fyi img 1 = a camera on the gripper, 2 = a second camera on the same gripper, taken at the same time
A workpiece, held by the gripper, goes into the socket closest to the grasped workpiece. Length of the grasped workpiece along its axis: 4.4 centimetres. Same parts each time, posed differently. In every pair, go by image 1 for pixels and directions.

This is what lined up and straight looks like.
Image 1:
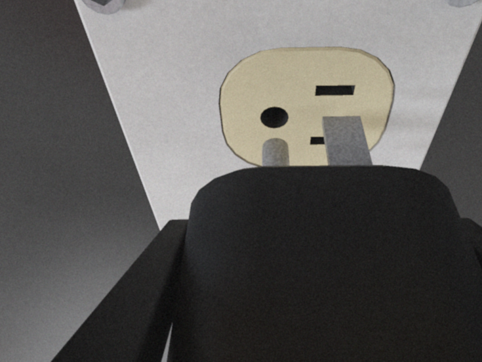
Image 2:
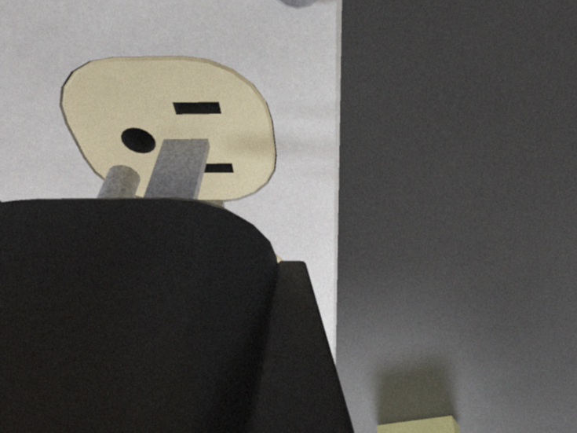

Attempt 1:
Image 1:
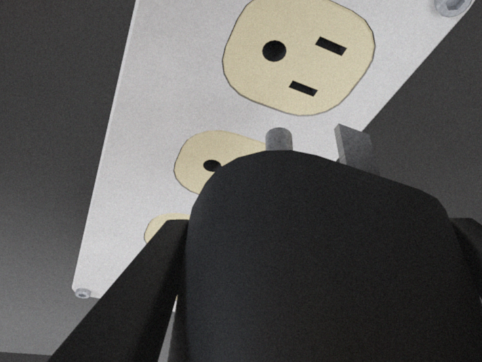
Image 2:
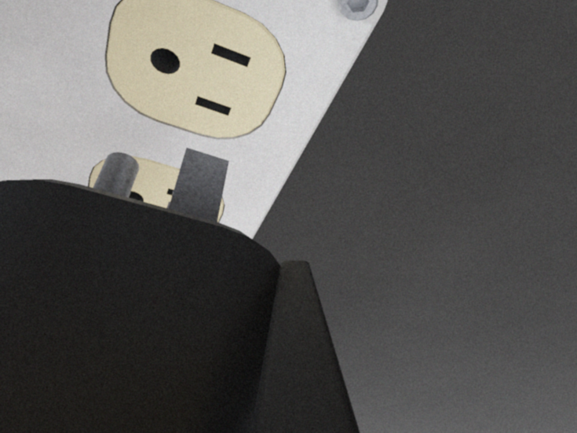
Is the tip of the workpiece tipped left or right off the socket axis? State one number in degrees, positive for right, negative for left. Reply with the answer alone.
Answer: 0
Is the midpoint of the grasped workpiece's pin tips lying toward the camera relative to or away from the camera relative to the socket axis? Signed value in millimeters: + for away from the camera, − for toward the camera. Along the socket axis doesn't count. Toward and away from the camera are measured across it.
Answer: 0
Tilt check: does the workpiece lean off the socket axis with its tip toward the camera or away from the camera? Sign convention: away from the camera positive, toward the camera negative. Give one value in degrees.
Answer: 0
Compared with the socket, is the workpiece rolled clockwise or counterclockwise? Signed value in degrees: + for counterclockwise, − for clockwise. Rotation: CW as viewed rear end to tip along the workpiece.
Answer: 0
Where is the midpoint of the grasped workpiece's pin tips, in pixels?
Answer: (307, 145)
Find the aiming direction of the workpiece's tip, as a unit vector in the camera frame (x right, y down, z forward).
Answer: [0.01, -0.74, 0.68]
